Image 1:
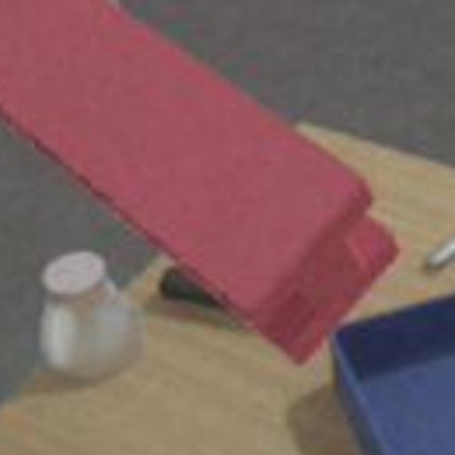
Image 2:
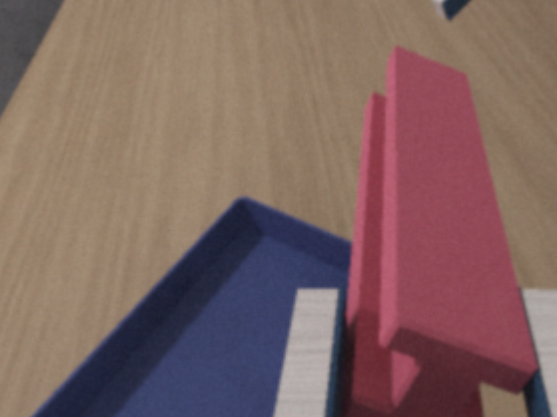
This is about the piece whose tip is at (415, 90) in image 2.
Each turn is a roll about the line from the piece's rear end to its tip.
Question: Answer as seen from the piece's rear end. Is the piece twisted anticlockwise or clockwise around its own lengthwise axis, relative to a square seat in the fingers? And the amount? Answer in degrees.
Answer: Clockwise, 25°
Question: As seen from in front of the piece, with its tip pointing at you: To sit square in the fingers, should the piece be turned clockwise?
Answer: Yes
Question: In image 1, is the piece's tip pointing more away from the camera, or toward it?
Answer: Toward
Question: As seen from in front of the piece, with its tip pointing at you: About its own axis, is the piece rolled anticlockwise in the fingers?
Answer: Yes
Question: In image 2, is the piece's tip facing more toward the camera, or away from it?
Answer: Away
